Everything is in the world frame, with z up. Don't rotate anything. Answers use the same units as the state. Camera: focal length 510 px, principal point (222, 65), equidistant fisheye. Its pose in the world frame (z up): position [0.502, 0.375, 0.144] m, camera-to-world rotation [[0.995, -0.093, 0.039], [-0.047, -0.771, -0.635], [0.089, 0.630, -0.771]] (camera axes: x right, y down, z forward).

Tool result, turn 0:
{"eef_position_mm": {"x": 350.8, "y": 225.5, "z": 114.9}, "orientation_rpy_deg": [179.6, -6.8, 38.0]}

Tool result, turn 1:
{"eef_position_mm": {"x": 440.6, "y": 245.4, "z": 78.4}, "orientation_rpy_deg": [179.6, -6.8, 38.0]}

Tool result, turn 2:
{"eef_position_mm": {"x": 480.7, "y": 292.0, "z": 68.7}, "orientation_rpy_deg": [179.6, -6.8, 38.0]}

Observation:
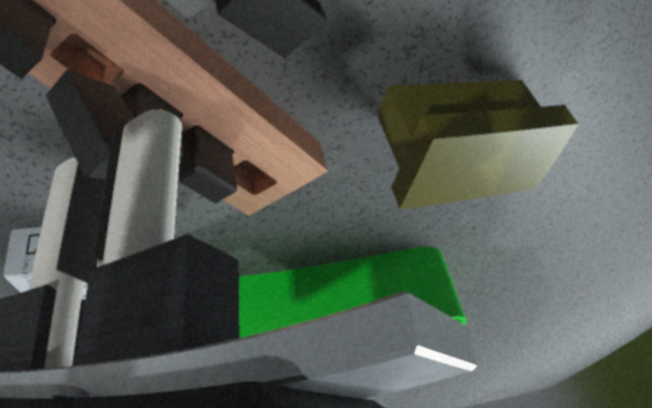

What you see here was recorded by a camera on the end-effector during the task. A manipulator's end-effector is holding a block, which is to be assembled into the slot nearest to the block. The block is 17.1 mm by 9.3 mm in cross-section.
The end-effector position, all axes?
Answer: {"x": 480.7, "y": 292.0, "z": 68.7}

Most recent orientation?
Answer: [179.6, -6.8, 38.0]

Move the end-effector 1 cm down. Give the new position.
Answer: {"x": 480.7, "y": 292.0, "z": 58.7}

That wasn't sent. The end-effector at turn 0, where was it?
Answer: {"x": 350.8, "y": 225.5, "z": 114.9}
